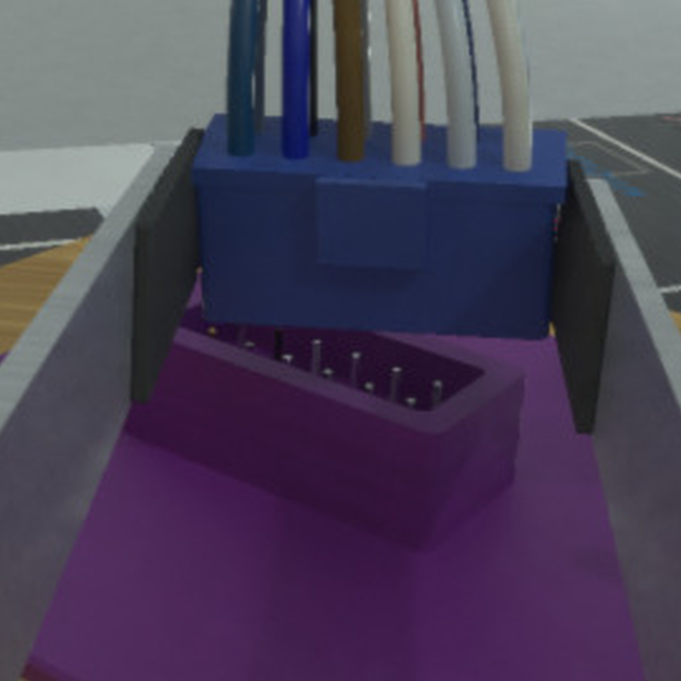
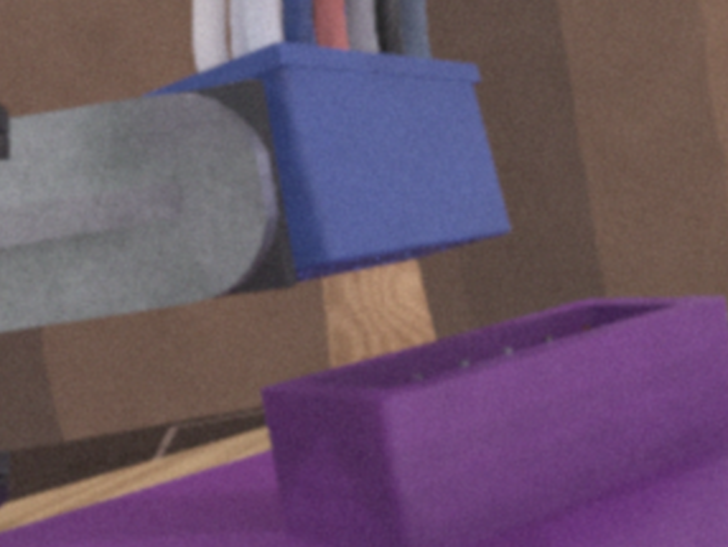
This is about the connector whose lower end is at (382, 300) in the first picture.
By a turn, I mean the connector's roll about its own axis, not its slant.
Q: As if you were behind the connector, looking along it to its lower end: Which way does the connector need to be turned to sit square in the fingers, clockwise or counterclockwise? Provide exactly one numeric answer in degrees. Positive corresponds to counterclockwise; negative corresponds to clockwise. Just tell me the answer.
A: +5

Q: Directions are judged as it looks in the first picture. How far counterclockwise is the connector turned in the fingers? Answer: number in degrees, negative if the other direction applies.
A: -5
